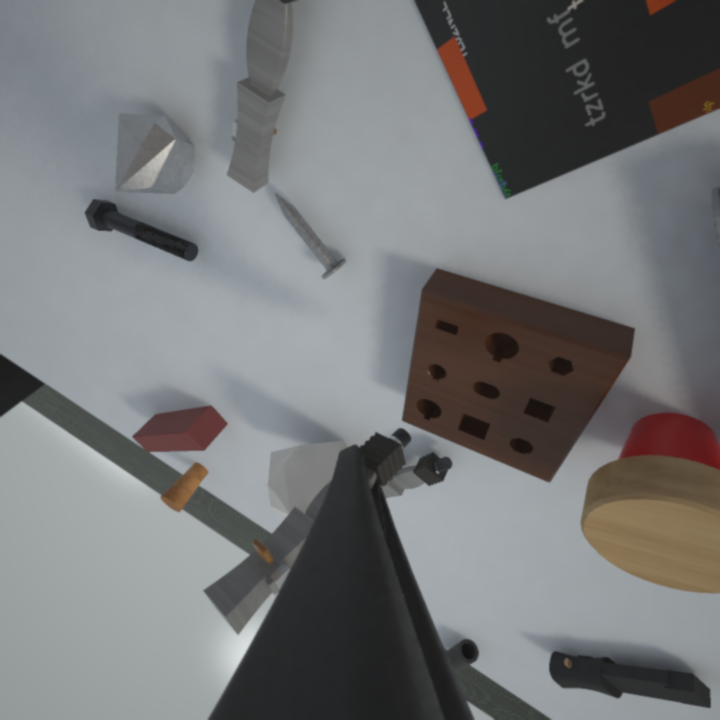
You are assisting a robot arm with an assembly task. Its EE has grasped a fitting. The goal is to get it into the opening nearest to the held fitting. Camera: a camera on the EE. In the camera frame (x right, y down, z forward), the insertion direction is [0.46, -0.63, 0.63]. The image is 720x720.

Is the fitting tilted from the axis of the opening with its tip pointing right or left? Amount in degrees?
15° right
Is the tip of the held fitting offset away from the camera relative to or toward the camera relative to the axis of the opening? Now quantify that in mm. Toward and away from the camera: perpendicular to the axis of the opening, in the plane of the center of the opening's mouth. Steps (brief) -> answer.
Tip at [404, 434], opening at [436, 371]
Gap along the axis ≈ 25.4 mm
Pushed straight in, it lands at [433, 381]
Its miss has a component of 10.7 px away from the camera
Scale that way ≈ 1.92 px/mm
Offset = 10.7 / 1.92 = 5.6 mm
Answer: 5.6 mm away
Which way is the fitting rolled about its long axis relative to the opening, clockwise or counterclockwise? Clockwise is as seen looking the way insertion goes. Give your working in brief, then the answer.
Across its tip, its midline runs from [397, 431] to [411, 437]
Matched to the opening, that would run from [397, 429] to [411, 439]
So it's rolled about 19° counterclockwise
Answer: counterclockwise
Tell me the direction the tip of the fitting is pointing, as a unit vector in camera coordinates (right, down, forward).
[0.67, -0.52, 0.53]
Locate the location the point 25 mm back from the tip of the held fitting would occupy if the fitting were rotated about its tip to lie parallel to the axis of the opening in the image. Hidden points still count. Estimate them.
[369, 499]
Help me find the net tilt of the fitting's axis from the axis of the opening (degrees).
15
